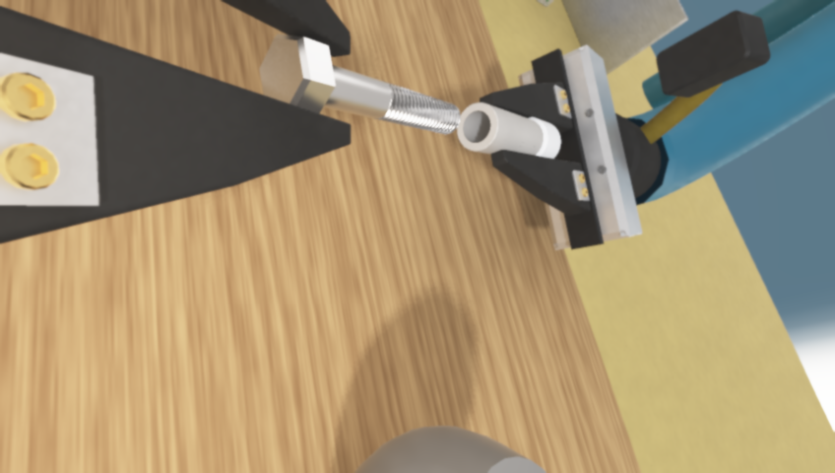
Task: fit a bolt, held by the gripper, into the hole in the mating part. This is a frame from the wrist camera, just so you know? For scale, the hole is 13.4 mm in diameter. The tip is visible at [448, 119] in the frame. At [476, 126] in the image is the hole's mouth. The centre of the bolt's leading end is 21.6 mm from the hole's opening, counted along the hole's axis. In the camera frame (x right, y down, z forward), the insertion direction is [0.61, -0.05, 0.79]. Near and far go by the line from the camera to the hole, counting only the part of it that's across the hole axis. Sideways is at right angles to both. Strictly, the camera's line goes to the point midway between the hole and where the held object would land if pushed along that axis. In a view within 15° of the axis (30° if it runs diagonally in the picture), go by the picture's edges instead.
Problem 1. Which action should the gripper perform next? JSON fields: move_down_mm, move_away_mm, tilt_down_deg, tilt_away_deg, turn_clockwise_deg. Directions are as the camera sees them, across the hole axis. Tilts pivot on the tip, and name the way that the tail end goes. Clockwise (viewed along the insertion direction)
{"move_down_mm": 0.1, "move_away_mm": 0.1, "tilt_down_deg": 0, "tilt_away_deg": 0, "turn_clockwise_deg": 0}

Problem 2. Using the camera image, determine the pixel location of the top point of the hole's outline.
[481, 110]

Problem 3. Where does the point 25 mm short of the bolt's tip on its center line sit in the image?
[406, 107]

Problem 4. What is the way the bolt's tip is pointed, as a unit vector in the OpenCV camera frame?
[0.61, -0.05, 0.79]

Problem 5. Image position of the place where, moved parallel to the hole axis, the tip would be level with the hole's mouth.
[476, 126]

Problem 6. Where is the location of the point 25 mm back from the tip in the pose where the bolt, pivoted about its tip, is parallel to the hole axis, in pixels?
[406, 108]
